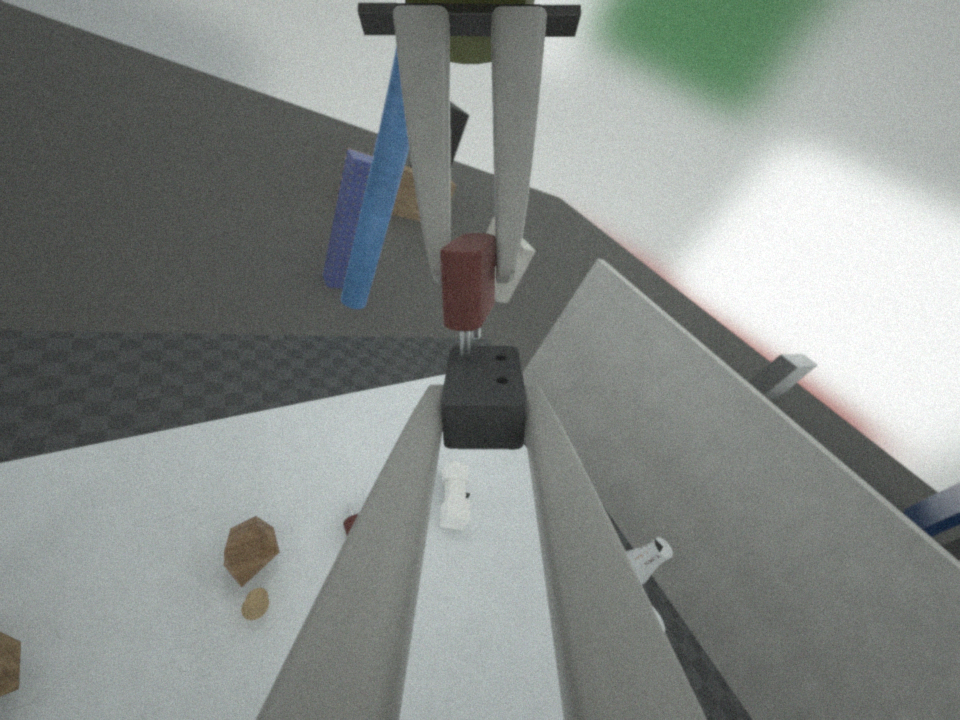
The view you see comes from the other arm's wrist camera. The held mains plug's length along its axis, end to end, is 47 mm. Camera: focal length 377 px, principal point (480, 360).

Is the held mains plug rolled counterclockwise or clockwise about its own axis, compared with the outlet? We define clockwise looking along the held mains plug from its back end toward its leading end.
clockwise
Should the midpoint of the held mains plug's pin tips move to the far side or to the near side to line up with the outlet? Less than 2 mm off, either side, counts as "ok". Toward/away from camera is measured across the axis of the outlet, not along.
near side
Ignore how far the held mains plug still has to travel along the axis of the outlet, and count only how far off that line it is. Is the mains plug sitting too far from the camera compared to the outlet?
Yes
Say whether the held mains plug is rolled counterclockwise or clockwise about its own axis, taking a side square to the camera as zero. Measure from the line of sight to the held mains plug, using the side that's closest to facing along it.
clockwise
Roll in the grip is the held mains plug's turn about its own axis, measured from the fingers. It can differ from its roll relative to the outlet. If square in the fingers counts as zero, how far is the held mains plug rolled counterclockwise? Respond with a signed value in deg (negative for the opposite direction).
-15
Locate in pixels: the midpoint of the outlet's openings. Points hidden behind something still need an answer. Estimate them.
(501, 368)
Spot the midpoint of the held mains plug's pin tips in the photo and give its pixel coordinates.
(471, 345)
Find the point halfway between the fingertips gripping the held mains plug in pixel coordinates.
(473, 279)
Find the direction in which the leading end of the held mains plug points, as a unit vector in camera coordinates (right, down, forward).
[0.00, 0.88, 0.48]
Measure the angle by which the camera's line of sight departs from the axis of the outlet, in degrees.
60
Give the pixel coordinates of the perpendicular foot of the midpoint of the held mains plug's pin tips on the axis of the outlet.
(501, 365)
